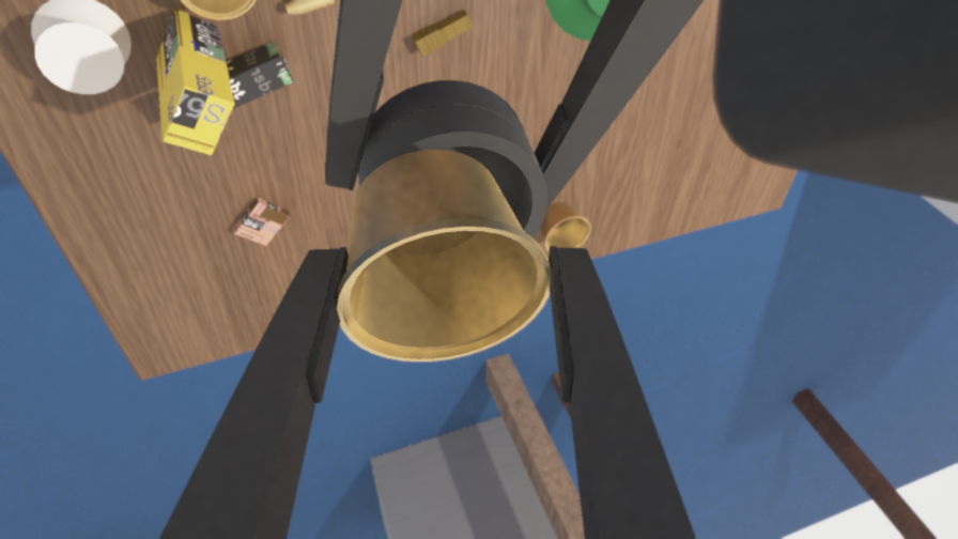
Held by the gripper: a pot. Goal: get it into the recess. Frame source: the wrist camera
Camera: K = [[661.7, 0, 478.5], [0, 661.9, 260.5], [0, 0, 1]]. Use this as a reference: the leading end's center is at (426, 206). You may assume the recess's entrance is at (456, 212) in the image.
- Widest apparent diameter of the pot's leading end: 146 px
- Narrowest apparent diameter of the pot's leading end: 102 px
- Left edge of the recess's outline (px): (379, 229)
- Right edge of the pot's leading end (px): (497, 190)
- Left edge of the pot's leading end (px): (354, 222)
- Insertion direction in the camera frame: [-0.18, -0.67, 0.72]
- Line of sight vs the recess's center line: 40°
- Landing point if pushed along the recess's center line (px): (421, 182)

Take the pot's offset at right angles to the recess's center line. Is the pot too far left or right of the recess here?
left

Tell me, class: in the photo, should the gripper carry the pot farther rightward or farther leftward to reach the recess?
It should carry it farther rightward.

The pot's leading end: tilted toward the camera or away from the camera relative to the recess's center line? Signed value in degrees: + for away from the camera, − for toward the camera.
-7

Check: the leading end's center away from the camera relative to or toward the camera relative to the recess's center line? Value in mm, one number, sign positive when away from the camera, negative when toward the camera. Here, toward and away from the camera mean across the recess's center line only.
-11

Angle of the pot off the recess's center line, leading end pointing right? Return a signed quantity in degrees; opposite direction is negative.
-1
